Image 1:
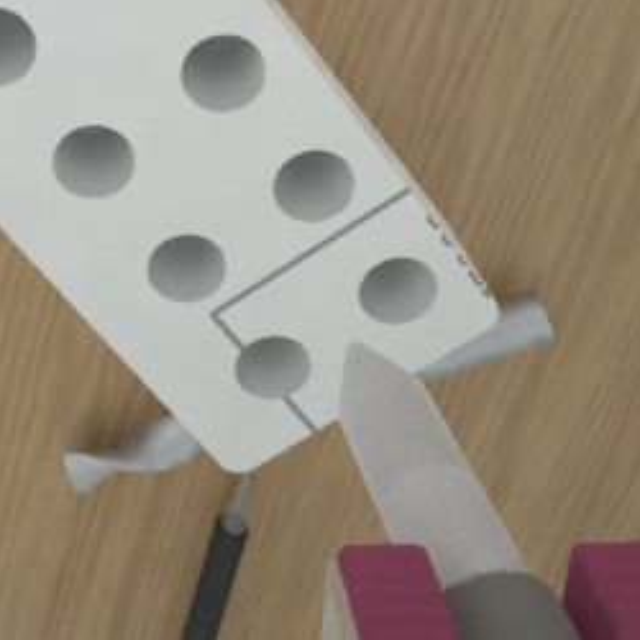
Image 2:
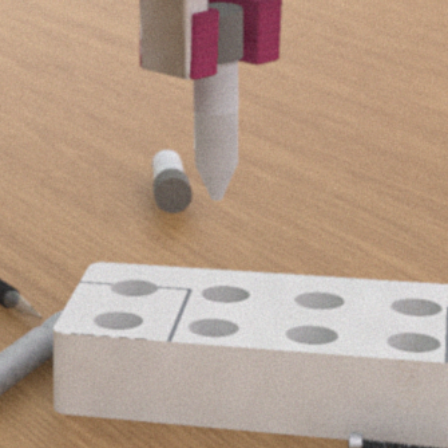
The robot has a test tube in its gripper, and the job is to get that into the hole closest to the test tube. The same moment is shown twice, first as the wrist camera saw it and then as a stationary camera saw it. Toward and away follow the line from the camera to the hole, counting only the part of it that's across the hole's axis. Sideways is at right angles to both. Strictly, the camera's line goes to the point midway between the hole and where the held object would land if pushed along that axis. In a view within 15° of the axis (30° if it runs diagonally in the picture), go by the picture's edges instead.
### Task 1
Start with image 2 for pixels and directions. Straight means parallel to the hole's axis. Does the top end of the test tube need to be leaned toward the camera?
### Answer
No
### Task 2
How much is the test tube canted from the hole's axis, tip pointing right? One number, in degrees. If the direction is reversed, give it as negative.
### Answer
2
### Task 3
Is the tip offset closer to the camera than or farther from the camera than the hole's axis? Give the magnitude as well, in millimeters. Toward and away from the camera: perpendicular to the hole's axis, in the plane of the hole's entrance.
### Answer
3.9 mm farther
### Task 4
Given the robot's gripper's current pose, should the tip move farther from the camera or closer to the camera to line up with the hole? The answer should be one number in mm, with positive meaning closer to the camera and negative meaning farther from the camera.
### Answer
3.9
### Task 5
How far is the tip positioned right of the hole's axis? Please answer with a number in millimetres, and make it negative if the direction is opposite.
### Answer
-0.4
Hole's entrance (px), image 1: x=314, y=186
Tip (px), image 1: x=355, y=349
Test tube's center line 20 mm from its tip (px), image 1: x=414, y=468
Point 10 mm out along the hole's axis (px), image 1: x=328, y=220
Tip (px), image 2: x=216, y=198
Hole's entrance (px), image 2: x=213, y=327
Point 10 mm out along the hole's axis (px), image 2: x=214, y=293
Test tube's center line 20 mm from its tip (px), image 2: x=216, y=127
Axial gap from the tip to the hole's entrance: 35.7 mm
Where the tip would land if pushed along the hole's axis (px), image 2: x=212, y=322
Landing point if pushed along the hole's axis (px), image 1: x=298, y=202
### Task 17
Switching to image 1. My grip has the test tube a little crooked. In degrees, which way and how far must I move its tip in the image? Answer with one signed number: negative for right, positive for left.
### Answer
-4°
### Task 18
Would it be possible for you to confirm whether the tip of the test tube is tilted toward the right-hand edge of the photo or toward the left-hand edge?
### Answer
It is tilted toward the left-hand edge.
